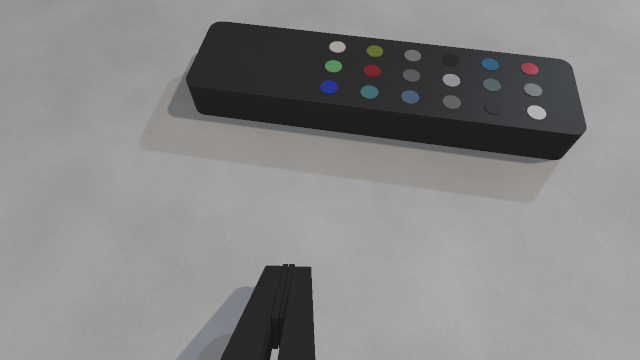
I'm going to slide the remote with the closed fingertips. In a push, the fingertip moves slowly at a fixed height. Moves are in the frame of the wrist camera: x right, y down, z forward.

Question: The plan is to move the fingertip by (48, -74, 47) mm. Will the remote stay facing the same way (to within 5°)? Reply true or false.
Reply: false

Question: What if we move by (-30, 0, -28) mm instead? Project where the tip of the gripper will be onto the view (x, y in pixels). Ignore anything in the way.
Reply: (154, 304)
